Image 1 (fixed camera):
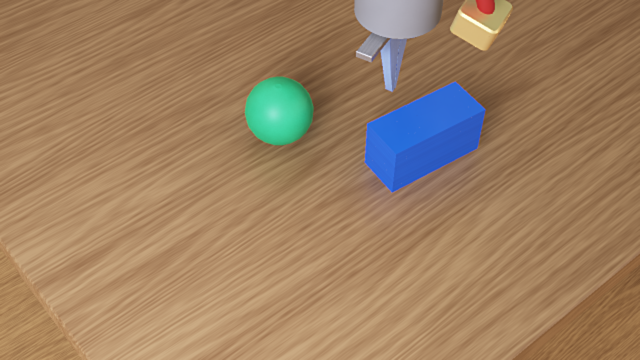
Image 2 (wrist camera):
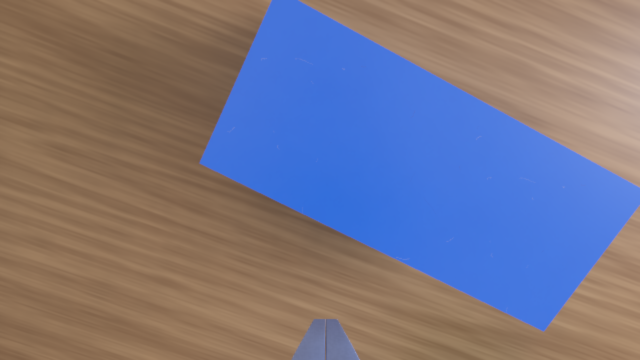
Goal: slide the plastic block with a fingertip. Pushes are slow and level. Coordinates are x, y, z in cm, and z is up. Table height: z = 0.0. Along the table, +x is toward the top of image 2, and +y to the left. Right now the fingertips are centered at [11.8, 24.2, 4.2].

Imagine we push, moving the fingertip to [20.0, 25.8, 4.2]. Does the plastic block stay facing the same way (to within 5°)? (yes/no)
no

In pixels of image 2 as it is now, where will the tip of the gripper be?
[258, 14]

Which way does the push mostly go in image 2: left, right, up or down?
up
